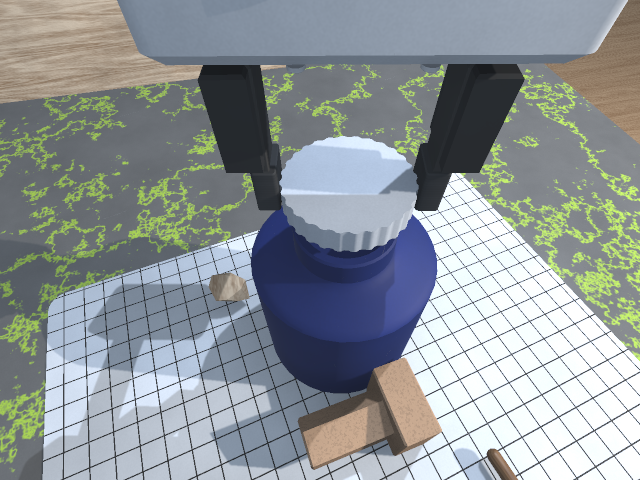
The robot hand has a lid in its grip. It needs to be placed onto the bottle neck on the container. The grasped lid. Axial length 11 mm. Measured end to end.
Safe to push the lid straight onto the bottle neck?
Yes. It's lined up and straight, so slide it straight on.
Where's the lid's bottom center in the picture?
(347, 198)
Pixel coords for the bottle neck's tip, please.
(345, 221)
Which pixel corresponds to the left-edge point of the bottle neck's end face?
(294, 218)
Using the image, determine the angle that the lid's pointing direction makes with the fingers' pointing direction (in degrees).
2°
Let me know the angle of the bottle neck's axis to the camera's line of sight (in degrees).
40°
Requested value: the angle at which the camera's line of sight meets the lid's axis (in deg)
43°
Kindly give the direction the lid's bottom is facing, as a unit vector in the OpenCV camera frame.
[0.01, 0.60, 0.80]
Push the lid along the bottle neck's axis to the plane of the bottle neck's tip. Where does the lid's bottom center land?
(345, 221)
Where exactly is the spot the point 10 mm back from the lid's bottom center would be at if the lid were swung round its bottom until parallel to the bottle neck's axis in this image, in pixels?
(348, 182)
